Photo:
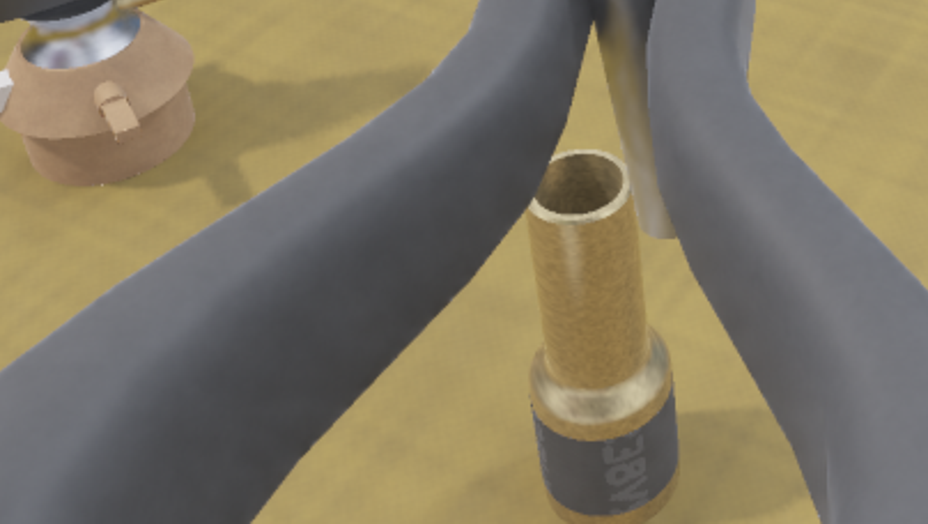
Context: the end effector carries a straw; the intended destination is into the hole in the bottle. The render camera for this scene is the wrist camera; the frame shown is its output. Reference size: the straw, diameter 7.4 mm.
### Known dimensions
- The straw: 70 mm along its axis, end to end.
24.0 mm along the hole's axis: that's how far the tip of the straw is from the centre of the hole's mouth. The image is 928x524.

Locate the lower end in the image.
(673, 214)
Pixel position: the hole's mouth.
(578, 183)
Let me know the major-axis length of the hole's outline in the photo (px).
92 px
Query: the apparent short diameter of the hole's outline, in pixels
60 px
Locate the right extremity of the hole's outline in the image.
(623, 177)
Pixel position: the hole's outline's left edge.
(532, 189)
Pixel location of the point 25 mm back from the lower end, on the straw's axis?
(633, 20)
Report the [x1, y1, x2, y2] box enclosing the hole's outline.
[532, 153, 623, 215]
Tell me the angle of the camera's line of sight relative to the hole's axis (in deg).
48 deg
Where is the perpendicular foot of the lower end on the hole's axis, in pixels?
(560, 35)
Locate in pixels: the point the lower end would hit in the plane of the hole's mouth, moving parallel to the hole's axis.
(685, 370)
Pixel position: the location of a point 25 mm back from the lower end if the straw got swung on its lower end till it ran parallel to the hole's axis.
(659, 22)
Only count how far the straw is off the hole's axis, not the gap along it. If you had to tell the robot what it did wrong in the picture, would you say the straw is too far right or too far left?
I'd say it's too far right.
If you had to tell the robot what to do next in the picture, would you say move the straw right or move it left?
I'd say move it left.
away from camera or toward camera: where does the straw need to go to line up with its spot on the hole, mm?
away from camera, 33.1 mm
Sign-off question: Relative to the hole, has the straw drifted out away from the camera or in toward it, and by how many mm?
In toward the camera, 33.1 mm
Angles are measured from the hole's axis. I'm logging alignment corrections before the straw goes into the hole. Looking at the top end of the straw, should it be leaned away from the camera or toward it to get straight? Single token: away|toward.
toward
